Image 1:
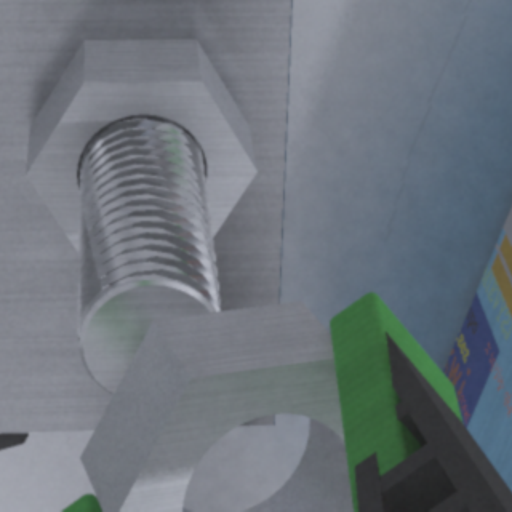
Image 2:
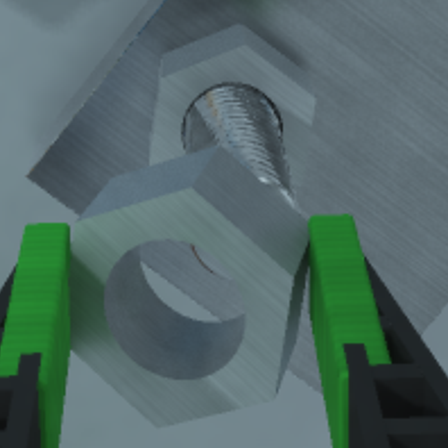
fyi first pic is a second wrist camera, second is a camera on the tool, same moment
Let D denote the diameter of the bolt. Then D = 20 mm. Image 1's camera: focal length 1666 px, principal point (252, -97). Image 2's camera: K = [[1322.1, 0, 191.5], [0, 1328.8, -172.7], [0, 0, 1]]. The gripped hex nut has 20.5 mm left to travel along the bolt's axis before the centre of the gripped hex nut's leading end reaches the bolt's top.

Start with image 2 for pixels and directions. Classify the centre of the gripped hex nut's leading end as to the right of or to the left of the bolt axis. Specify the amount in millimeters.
6.9 mm left

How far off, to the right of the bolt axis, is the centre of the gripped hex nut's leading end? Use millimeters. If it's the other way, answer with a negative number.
-6.9
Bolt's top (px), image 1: (151, 344)
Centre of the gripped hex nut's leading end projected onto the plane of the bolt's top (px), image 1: (217, 338)
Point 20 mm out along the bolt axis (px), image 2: (251, 285)

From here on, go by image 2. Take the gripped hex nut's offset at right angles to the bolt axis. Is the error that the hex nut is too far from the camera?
No

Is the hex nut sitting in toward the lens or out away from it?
in
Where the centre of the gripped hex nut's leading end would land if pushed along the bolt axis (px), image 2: (201, 203)
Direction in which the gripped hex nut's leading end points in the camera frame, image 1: [-0.30, -0.15, 0.94]
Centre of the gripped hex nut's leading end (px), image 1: (228, 434)
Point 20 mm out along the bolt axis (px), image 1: (156, 438)
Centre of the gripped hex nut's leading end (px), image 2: (204, 257)
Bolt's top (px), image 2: (244, 230)

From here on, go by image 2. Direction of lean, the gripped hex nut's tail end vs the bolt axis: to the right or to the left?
Left

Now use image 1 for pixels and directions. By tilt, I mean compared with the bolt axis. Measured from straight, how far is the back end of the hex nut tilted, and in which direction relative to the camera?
9°, toward the camera

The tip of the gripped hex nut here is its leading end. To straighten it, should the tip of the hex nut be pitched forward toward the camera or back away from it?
The tip should be pitched forward toward the camera.
